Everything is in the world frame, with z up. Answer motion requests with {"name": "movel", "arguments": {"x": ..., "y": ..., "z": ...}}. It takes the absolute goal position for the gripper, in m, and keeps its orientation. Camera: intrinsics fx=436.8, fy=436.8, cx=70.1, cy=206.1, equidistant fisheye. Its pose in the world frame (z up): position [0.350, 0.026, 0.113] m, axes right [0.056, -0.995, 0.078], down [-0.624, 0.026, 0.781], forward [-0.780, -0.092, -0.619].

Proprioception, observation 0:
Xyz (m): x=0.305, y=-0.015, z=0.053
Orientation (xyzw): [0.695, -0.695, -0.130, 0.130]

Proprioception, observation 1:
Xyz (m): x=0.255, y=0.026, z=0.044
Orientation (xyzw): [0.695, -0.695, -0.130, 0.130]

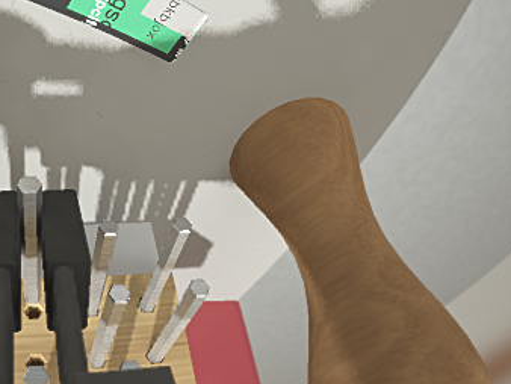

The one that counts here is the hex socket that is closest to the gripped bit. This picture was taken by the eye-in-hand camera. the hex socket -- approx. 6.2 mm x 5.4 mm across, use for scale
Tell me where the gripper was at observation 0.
x=0.305, y=-0.015, z=0.053

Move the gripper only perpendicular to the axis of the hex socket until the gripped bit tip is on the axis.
{"name": "movel", "arguments": {"x": 0.255, "y": 0.026, "z": 0.044}}
